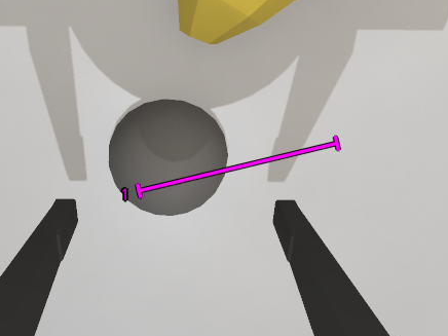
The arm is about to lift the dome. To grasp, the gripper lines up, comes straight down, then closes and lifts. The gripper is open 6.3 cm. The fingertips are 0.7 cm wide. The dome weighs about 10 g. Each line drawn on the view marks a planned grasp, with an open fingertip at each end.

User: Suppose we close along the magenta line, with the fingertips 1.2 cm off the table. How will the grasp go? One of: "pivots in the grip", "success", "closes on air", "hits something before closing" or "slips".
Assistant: hits something before closing
